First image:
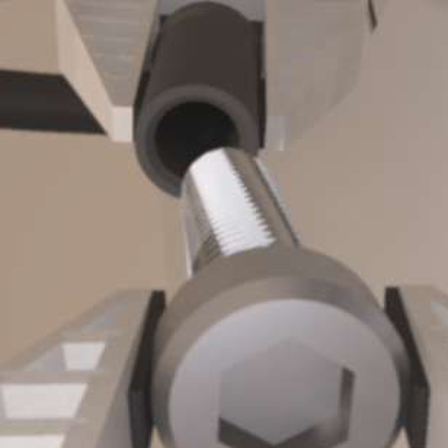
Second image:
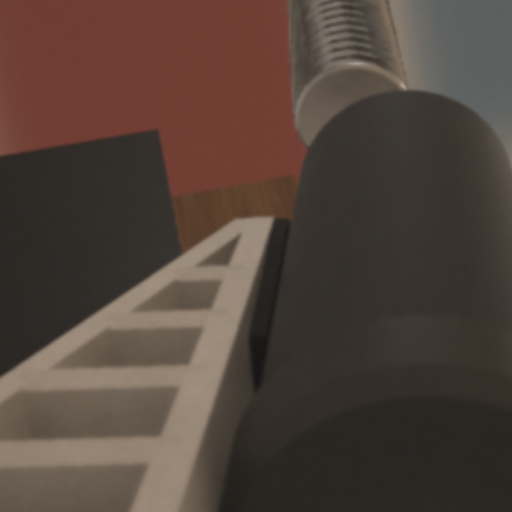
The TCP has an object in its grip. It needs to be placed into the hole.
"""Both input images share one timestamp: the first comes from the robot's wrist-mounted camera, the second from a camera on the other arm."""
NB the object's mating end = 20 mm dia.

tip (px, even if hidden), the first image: (227, 191)
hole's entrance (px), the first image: (196, 145)
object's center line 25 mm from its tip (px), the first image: (236, 225)
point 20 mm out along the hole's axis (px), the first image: (192, 180)
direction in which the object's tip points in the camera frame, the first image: [-0.12, -0.39, 0.91]
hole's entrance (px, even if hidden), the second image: (406, 193)
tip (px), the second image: (354, 119)
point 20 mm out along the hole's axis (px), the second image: (403, 142)
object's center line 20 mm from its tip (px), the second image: (346, 62)
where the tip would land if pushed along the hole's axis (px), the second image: (349, 185)
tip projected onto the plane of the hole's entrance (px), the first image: (229, 141)
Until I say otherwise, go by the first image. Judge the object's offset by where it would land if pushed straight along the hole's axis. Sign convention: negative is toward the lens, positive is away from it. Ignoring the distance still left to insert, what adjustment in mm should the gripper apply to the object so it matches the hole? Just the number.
1.8
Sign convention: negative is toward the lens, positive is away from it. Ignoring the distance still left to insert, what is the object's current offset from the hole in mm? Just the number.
-1.8
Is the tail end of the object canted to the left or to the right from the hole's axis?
right
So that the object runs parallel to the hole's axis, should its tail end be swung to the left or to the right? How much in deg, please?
4.2° left
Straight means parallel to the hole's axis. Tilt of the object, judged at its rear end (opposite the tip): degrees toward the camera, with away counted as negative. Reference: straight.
11.0°
